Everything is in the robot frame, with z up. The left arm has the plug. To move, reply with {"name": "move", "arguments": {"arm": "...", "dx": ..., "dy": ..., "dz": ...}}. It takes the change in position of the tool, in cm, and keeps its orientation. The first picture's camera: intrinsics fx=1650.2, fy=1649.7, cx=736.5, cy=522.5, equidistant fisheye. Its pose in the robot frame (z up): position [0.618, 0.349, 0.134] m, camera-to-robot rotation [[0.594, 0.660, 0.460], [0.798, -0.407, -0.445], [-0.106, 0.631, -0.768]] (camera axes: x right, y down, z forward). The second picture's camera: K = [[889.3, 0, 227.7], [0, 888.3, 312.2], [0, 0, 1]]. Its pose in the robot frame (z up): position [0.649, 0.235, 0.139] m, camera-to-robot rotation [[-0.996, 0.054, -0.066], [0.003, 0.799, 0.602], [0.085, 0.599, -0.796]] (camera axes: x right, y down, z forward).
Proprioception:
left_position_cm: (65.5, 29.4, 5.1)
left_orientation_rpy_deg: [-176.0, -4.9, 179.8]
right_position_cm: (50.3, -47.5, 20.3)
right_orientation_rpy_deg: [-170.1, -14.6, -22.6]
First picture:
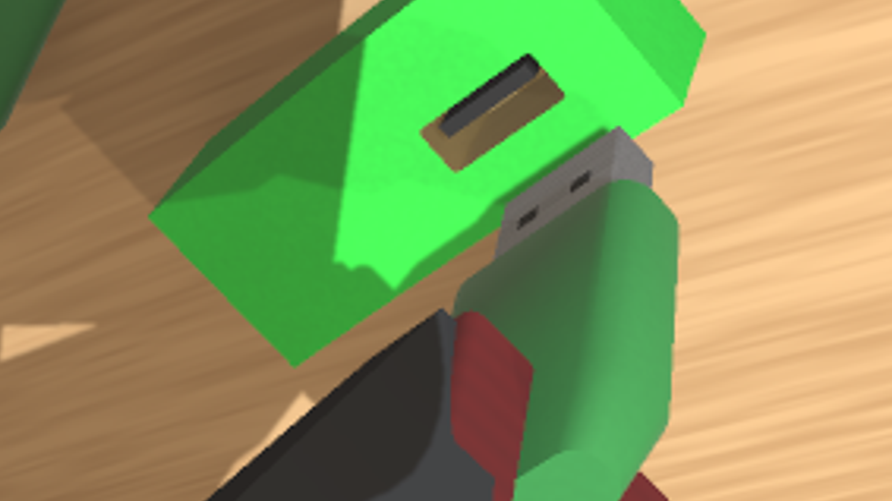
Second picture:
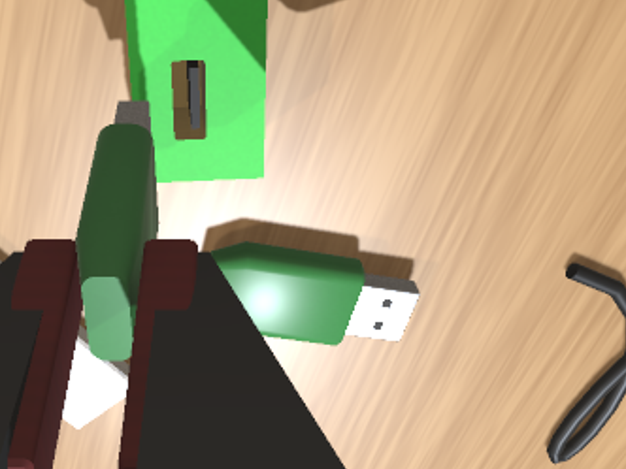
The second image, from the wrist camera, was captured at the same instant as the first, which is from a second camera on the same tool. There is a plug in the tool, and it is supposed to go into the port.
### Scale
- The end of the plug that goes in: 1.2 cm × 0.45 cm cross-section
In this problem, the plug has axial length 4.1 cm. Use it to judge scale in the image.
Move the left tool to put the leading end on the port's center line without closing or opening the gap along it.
{"name": "move", "arguments": {"arm": "left", "dx": -0.8, "dy": -0.4, "dz": 0.0}}

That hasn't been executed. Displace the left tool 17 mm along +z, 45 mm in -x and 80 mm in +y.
{"name": "move", "arguments": {"arm": "left", "dx": -4.5, "dy": 8.0, "dz": 1.7}}
